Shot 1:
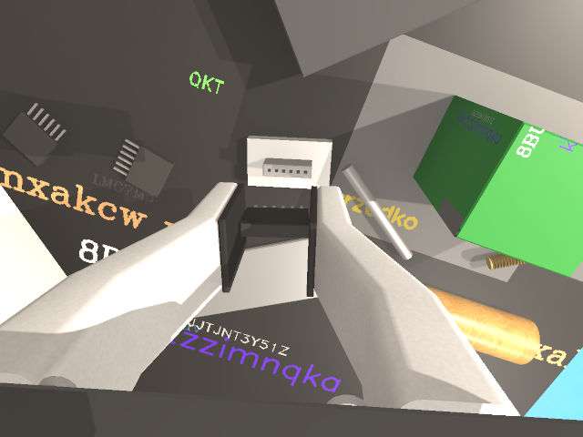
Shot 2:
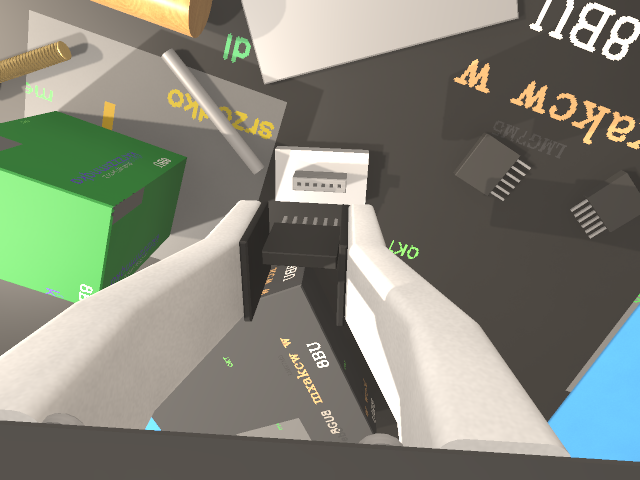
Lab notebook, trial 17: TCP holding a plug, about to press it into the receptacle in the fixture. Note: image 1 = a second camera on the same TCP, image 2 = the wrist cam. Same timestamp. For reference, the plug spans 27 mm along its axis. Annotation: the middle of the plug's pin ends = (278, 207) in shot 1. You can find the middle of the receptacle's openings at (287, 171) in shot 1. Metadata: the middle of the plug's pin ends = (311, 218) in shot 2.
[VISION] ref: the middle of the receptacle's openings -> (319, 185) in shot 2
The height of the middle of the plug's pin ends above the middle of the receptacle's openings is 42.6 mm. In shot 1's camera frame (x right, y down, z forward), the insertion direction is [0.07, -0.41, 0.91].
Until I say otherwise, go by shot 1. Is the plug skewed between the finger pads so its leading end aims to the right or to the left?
Left
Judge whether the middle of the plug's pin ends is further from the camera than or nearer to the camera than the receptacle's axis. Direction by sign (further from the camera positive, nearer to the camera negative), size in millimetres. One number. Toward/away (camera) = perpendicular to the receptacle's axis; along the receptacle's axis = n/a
1
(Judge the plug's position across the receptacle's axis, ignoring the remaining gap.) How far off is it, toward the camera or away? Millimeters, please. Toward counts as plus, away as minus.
-1 mm
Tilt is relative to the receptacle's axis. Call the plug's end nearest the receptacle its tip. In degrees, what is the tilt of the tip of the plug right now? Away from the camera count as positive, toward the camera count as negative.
+7°
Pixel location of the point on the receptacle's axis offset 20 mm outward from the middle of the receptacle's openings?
(283, 185)
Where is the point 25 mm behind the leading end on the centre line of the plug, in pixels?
(275, 229)
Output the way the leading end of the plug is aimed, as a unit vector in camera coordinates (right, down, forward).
[0.02, -0.31, 0.95]
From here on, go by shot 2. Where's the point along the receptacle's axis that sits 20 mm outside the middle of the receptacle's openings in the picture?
(315, 200)
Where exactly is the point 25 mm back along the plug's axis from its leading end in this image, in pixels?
(299, 257)
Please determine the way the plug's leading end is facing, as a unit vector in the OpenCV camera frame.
[0.11, -0.50, 0.86]
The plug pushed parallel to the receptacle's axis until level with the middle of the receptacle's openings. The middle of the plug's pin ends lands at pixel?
(319, 182)
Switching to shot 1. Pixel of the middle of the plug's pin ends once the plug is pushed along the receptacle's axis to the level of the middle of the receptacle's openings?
(287, 173)
